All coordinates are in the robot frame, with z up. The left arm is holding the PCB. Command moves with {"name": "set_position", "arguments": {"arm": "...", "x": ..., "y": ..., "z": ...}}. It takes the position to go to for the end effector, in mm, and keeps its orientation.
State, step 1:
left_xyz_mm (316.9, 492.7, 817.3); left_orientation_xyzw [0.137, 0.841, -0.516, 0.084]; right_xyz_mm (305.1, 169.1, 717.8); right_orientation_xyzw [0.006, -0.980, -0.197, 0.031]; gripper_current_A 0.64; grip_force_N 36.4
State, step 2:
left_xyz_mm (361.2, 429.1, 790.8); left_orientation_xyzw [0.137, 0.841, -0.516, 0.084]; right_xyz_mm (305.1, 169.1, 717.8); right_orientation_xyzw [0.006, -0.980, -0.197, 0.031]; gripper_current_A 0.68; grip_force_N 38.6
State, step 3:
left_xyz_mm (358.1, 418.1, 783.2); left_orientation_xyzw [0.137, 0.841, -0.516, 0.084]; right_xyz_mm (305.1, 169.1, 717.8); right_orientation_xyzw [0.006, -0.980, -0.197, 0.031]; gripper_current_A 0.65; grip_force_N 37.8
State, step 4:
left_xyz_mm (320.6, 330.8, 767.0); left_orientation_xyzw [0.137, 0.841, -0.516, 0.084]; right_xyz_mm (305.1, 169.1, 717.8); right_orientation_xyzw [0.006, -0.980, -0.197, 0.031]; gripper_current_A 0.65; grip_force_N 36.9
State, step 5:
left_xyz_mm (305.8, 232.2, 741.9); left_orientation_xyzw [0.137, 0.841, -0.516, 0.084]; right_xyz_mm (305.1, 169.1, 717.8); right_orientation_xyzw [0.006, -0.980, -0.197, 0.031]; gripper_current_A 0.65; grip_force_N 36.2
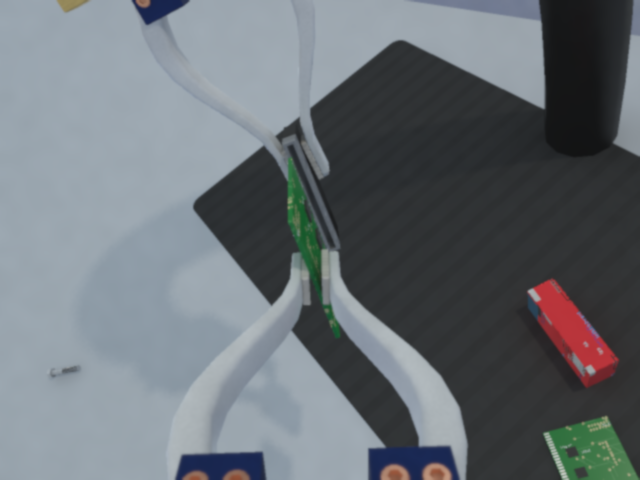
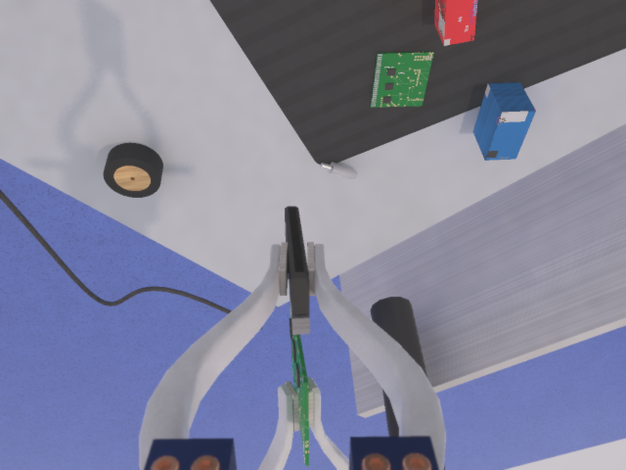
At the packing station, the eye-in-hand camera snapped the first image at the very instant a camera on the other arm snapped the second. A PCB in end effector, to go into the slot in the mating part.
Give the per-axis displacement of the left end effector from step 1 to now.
(-11.1, -260.5, -75.4)

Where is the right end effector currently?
(305.1, 169.1, 717.8)
